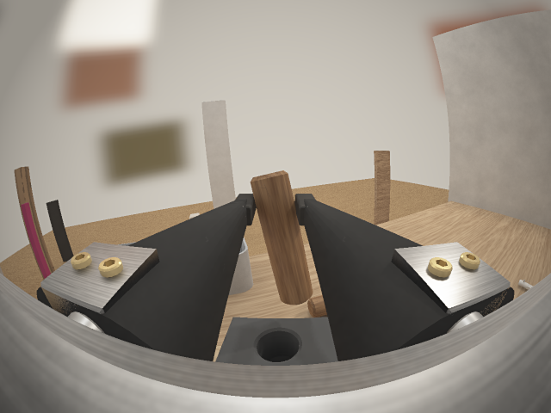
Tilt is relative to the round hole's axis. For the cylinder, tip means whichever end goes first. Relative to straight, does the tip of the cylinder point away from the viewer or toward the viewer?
toward

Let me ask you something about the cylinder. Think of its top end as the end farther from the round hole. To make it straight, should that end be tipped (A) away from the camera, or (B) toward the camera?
B

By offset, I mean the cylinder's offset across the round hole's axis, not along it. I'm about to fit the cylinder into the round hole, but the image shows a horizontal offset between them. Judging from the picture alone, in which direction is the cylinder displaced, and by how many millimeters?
Right, 14.1 mm.

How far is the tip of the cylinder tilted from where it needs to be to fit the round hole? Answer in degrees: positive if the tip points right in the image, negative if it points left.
+8°

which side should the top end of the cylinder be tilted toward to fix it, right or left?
right

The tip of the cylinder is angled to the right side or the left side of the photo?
It is angled to the right side.

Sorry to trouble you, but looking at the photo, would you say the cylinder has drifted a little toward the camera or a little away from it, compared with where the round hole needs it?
away

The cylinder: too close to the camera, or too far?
Too far
